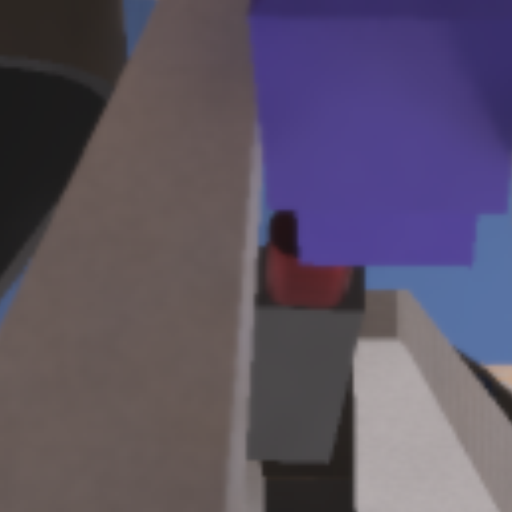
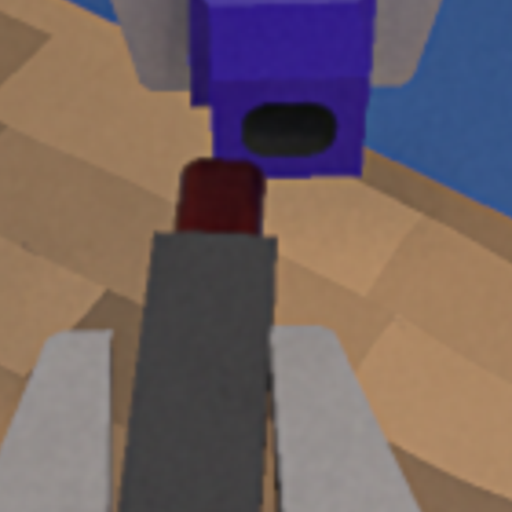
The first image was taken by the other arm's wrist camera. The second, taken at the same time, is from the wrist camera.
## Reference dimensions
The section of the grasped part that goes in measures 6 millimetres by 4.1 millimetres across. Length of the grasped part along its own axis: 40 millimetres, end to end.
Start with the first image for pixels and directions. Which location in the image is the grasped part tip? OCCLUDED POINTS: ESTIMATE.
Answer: (314, 230)
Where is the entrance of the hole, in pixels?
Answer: (387, 201)
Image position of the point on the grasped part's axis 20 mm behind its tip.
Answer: (296, 343)
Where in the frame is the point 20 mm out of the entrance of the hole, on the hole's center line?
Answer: (385, 327)
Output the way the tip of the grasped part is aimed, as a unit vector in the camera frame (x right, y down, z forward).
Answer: [0.11, -0.52, -0.85]
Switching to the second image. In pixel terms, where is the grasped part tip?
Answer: (223, 180)
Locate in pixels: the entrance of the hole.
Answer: (289, 130)
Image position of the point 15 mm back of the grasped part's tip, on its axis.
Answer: (208, 336)
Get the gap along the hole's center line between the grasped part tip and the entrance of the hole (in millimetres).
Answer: 4.9
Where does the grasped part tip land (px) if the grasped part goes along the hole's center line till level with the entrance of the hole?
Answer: (221, 134)
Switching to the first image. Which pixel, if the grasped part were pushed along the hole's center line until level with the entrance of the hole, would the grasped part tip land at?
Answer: (312, 196)
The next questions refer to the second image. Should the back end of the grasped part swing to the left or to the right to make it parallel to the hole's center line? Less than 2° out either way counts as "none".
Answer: right
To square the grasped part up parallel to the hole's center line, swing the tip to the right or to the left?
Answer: left
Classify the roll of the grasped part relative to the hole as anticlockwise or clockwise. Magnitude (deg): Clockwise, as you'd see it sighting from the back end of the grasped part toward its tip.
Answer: 0°
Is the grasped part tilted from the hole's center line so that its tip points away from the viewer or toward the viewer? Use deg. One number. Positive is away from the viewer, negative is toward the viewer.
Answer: -1
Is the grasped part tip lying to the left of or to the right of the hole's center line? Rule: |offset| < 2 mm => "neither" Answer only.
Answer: left
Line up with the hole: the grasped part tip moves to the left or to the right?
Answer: right
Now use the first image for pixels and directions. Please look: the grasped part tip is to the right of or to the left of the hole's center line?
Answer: left
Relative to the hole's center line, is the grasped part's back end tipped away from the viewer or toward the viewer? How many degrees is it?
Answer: 1° away
